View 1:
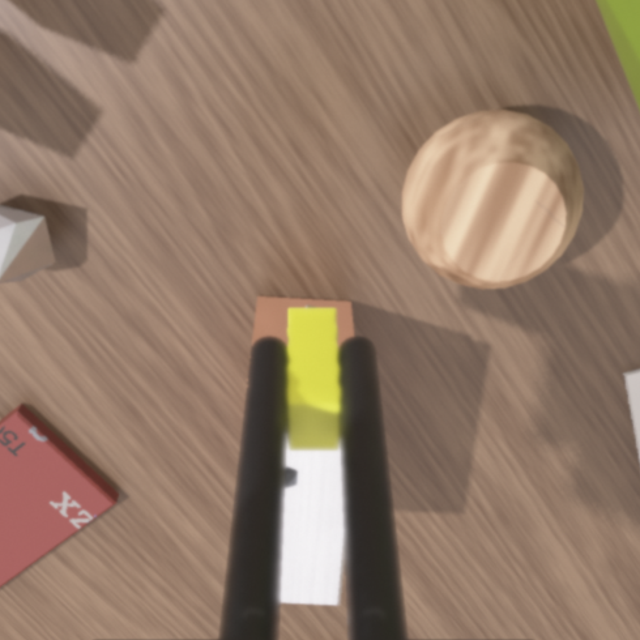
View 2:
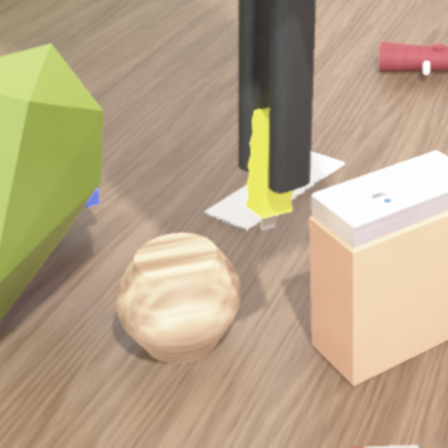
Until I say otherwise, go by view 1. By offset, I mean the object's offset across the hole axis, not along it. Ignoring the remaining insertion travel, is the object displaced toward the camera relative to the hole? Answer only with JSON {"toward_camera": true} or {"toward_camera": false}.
{"toward_camera": true}
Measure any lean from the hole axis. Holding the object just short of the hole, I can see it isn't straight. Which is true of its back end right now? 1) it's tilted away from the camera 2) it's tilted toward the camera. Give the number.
1
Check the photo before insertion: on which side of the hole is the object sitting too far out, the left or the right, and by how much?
The right, 3 mm
